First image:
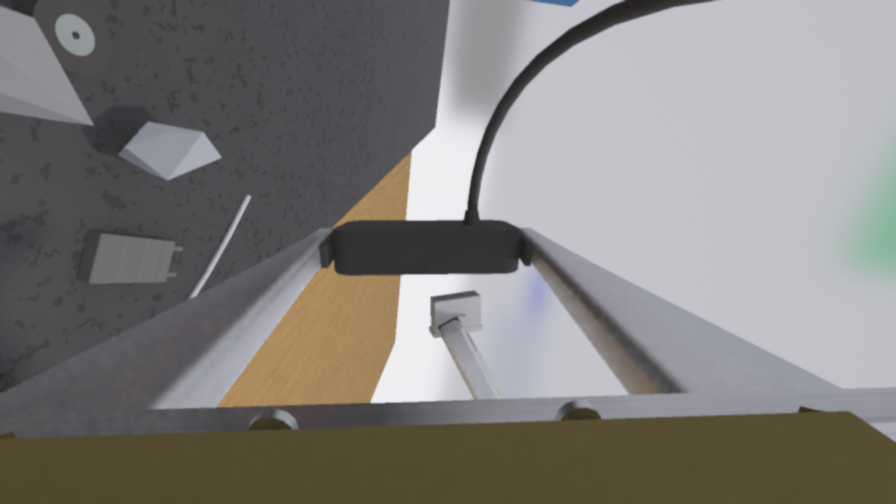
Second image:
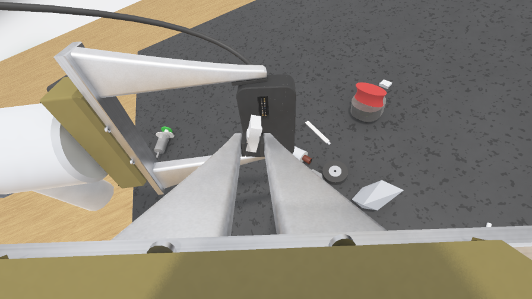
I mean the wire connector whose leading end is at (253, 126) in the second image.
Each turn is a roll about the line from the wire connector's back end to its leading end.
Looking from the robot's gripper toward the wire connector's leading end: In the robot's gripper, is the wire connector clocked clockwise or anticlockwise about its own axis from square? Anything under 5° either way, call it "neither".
clockwise
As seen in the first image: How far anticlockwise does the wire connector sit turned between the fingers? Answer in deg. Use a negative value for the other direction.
10.8
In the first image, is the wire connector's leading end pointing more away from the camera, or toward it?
toward
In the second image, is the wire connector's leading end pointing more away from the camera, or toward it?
away
